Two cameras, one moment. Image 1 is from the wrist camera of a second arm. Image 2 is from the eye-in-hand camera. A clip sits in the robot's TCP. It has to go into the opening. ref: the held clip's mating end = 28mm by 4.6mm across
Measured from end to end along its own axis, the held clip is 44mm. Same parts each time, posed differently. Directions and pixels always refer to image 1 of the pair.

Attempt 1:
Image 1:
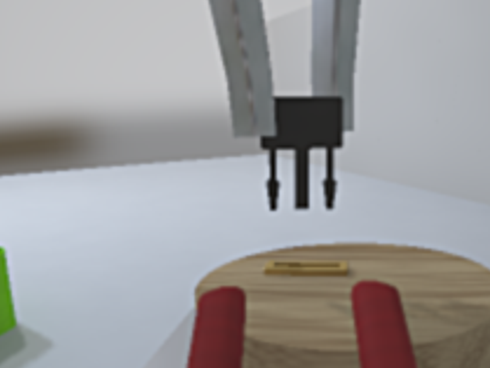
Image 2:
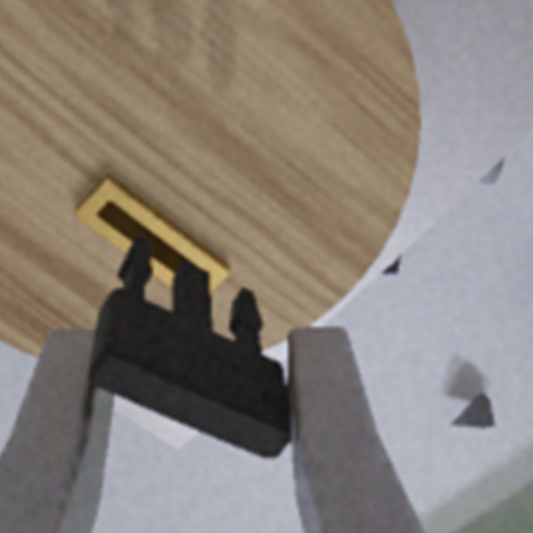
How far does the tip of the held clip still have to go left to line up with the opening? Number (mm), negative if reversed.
-2
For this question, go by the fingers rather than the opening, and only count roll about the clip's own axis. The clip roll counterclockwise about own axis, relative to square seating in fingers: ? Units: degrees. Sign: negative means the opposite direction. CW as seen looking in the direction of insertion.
-31
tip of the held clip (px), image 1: (301, 208)
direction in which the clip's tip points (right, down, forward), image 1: [0.01, 0.97, 0.22]

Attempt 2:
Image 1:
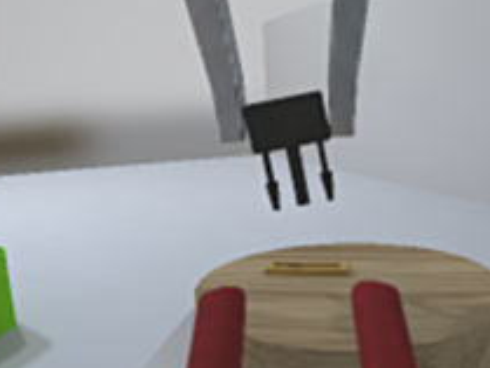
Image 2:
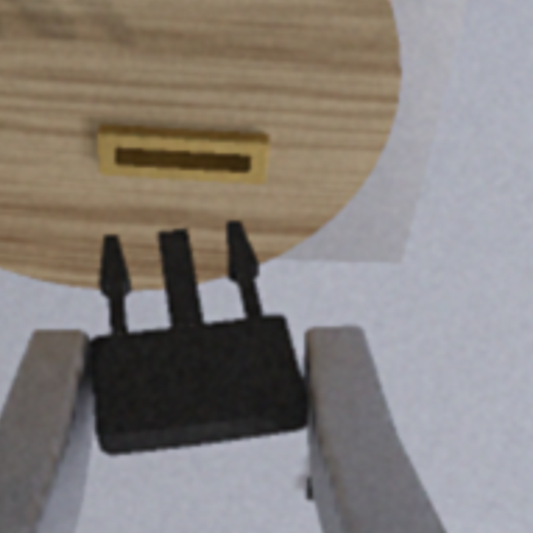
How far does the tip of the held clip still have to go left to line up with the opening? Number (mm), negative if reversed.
0
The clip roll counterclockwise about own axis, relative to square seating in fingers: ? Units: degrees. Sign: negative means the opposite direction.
0
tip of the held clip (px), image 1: (304, 204)
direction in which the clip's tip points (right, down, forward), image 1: [0.21, 0.96, 0.20]

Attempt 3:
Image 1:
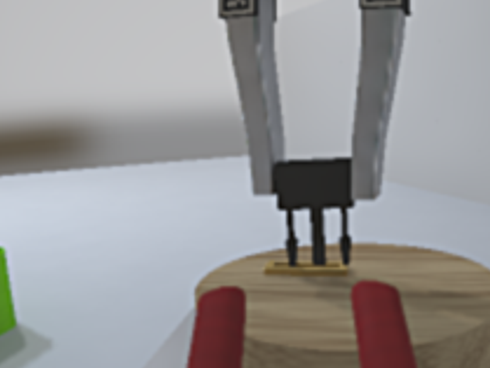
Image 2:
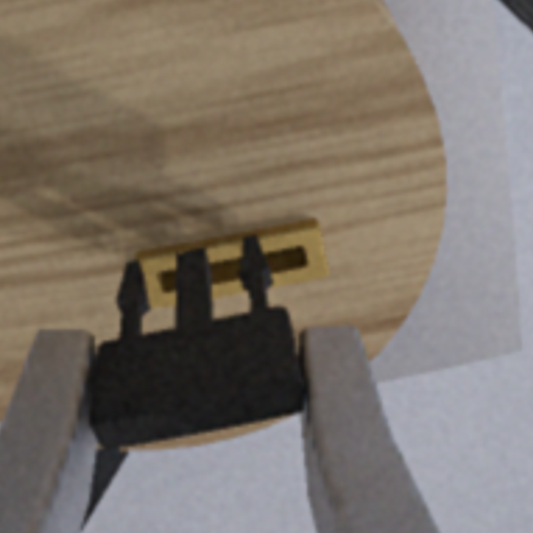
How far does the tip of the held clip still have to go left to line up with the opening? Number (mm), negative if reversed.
6
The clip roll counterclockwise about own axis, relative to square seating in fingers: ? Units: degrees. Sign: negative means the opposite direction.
12
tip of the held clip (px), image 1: (319, 264)
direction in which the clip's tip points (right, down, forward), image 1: [0.07, 0.98, 0.16]
